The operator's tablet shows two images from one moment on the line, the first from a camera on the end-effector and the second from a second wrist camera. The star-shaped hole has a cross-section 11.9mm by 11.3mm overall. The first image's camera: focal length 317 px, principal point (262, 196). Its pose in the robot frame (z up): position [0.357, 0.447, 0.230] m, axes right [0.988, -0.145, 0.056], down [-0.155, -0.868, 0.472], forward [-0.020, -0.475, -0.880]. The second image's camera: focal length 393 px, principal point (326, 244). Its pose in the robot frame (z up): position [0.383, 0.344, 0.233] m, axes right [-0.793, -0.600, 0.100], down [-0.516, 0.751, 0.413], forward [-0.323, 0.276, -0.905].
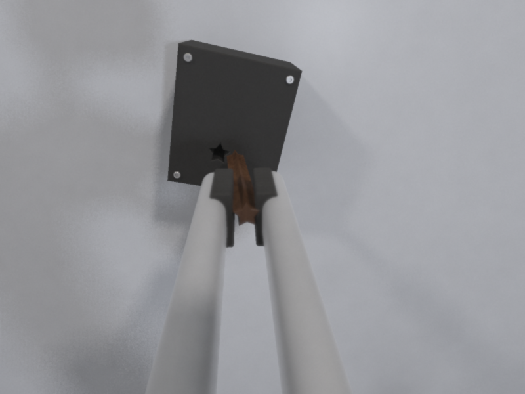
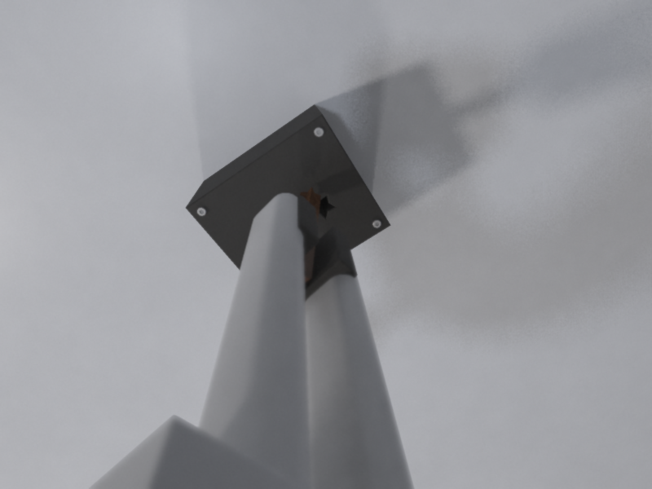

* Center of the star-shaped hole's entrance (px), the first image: (218, 153)
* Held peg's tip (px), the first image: (235, 157)
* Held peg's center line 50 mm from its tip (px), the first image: (241, 189)
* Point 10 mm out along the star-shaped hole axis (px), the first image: (217, 159)
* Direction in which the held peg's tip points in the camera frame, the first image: [-0.13, -0.38, 0.92]
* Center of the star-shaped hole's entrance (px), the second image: (322, 207)
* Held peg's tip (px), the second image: (310, 196)
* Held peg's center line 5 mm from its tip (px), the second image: (309, 200)
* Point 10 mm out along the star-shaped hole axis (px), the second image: (324, 214)
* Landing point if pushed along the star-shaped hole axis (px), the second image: (309, 192)
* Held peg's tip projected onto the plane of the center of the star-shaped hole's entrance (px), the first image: (235, 154)

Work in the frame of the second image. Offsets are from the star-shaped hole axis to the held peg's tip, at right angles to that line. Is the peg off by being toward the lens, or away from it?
Toward the lens, 8 mm.

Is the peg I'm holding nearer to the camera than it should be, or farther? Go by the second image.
It's nearer than it should be.
